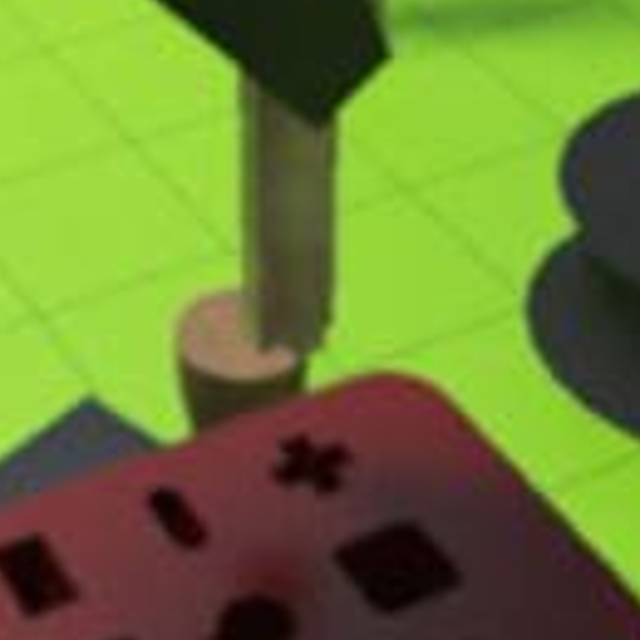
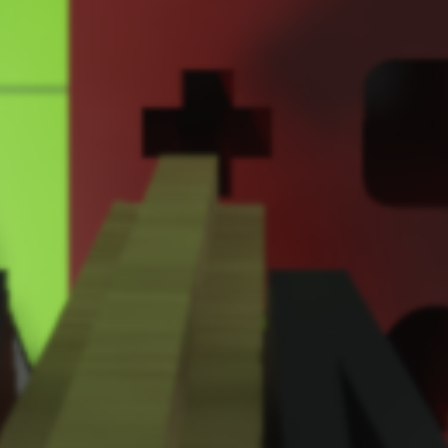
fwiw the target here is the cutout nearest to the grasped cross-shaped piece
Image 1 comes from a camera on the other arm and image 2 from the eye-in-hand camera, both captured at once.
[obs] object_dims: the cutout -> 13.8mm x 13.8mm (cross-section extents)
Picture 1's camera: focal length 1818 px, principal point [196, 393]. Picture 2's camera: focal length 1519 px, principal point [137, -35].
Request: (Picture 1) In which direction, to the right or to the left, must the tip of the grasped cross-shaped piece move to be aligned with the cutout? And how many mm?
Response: 4.9 mm right

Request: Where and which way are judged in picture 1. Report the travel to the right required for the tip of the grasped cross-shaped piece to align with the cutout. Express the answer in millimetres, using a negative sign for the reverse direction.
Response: 4.9

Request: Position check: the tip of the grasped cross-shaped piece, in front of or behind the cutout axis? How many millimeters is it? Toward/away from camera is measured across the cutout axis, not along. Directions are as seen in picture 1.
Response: 0.1 mm behind

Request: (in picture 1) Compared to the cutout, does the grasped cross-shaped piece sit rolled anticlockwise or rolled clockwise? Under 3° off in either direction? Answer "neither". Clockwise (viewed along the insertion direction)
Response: neither

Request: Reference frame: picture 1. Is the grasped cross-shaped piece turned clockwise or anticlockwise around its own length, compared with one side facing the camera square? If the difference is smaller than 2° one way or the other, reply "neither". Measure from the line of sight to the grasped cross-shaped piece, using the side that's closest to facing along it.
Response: anticlockwise

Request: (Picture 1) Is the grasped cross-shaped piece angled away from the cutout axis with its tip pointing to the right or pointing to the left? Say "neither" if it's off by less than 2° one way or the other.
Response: right

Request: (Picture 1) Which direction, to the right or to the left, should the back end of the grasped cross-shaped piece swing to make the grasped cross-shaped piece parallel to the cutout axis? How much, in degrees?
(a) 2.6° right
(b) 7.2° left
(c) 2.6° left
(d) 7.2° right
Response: a

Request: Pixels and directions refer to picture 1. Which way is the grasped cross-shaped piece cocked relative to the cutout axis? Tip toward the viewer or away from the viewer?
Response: toward

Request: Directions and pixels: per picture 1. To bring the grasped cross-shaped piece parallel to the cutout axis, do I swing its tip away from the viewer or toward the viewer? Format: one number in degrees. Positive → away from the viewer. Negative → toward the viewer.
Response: 4.2
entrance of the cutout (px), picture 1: [312, 464]
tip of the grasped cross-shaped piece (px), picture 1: [288, 335]
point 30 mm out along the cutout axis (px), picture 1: [323, 320]
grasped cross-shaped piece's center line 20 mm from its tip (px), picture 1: [288, 222]
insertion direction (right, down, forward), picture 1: [-0.01, 0.73, 0.68]
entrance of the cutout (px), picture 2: [207, 133]
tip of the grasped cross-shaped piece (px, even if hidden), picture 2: [189, 229]
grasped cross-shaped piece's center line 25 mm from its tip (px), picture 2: [170, 308]
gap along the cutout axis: 26.5 mm
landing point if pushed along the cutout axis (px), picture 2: [180, 171]
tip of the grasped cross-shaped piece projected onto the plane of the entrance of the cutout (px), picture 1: [281, 462]
